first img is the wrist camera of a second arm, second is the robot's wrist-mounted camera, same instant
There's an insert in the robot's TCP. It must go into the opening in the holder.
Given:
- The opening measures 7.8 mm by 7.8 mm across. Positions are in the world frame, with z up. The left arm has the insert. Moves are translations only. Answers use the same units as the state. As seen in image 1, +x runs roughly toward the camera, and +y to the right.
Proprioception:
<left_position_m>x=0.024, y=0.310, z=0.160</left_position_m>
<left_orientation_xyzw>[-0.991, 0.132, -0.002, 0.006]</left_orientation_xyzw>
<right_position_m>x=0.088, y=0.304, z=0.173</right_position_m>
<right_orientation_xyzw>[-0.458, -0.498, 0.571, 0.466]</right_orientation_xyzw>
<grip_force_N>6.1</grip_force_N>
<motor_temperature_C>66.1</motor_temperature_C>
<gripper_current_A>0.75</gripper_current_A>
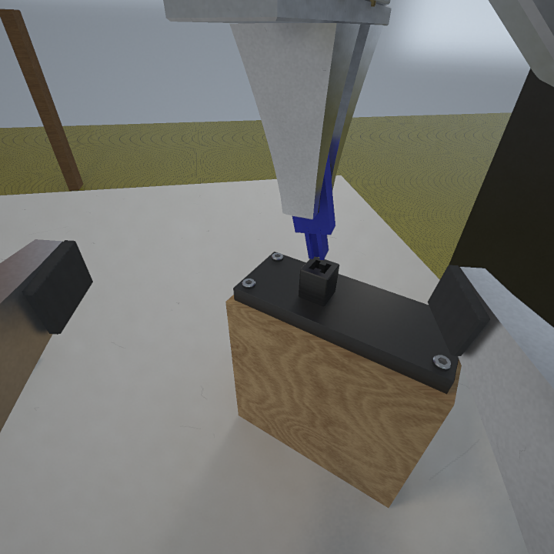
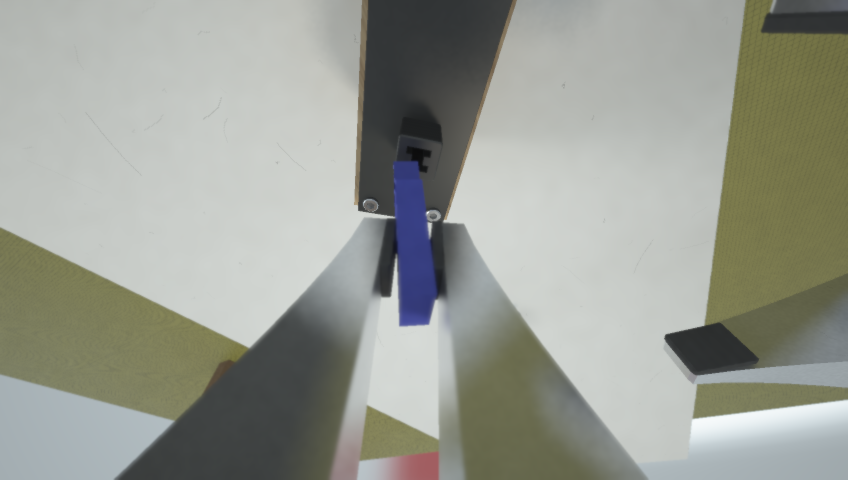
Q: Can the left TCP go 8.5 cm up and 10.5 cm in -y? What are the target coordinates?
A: x=0.024, y=0.205, z=0.245
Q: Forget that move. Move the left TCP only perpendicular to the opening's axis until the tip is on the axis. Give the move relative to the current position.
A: x=0.004, y=0.001, z=0.000
